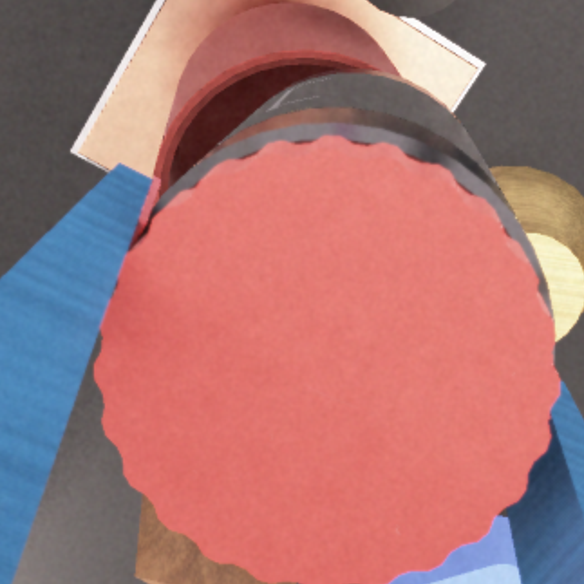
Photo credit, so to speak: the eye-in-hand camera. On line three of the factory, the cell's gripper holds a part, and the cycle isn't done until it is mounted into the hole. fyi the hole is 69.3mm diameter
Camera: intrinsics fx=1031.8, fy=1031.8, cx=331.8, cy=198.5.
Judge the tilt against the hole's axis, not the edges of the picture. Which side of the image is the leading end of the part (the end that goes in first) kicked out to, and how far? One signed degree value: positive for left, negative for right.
-6°
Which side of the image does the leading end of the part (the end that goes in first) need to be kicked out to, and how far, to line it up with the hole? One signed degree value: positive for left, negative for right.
6°
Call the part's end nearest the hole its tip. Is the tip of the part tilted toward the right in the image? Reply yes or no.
yes
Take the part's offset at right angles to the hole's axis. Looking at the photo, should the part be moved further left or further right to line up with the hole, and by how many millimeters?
Further left, 12.6 mm
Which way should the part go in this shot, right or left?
It should go left.
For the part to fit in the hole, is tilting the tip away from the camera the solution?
No
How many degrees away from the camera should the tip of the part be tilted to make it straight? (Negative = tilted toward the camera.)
-9°
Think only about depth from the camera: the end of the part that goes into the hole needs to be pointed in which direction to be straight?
Toward the camera
